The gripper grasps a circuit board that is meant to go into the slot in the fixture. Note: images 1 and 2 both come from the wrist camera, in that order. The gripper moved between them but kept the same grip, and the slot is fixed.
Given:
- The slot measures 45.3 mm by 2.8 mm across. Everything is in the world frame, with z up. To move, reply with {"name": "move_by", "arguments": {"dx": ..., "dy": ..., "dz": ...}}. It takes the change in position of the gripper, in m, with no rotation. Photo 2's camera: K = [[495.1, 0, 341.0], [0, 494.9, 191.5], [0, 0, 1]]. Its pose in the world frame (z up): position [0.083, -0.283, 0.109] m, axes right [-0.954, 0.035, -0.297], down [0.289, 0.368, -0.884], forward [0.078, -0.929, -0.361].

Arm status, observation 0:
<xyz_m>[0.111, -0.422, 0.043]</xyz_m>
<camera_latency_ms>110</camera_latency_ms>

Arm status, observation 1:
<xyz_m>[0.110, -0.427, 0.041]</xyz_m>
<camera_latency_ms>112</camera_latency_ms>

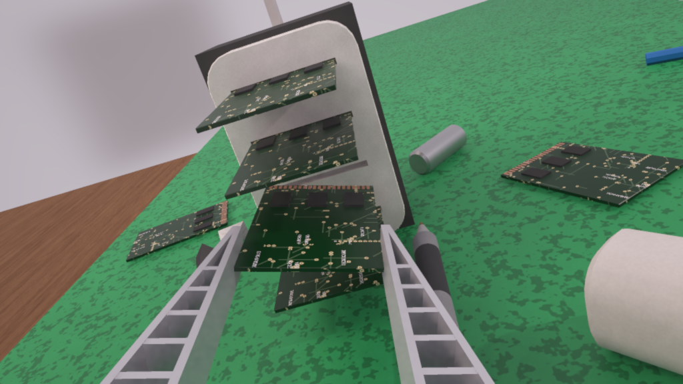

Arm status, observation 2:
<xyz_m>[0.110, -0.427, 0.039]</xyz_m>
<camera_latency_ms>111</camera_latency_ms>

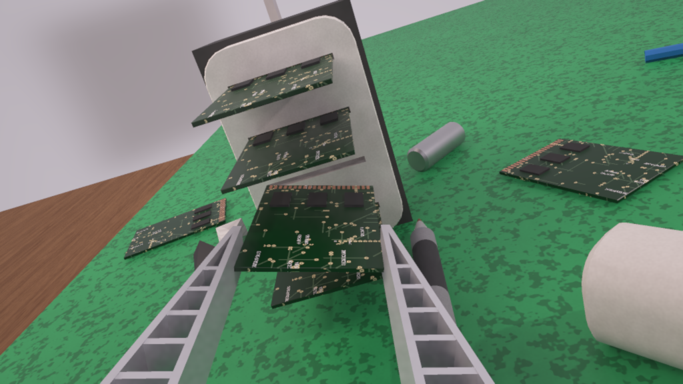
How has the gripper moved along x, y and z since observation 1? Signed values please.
[0.000, 0.000, -0.002]
